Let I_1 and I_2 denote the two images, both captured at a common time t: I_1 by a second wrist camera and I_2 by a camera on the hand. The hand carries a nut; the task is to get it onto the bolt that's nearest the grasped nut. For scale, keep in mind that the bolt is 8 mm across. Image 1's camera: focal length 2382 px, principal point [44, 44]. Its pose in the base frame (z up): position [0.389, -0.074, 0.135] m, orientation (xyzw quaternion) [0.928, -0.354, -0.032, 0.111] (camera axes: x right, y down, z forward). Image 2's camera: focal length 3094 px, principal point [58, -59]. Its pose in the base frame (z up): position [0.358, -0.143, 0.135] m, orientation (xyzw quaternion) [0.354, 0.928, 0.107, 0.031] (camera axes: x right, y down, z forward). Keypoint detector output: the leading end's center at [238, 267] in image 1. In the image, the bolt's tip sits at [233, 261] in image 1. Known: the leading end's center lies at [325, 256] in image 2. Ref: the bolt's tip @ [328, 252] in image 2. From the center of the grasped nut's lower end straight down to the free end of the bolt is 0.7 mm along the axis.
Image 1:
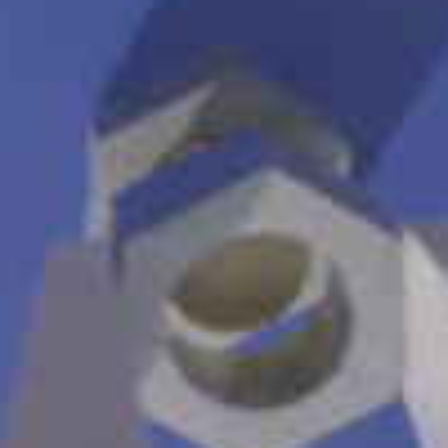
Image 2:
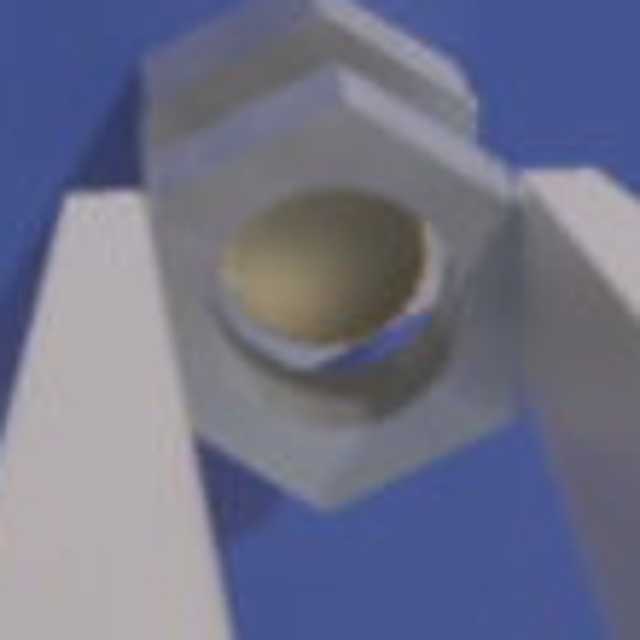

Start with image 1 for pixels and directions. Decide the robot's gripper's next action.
Tilt the nut's rear end 2 degrees to the left and 4 degrees toward the viewer, pivoting on its leading end. Then slide it straight on.
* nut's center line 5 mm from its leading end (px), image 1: [254, 307]
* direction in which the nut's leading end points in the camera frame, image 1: [-0.07, -0.28, 0.96]
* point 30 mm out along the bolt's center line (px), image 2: [441, 599]
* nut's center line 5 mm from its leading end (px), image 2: [332, 294]
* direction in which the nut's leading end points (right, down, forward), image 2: [0.04, -0.17, 0.98]
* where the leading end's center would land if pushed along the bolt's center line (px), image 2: [323, 250]
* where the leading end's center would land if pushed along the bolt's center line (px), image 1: [237, 262]
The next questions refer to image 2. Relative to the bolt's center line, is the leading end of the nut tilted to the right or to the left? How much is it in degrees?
right, 2 degrees
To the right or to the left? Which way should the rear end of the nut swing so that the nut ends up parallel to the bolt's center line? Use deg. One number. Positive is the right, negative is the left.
2
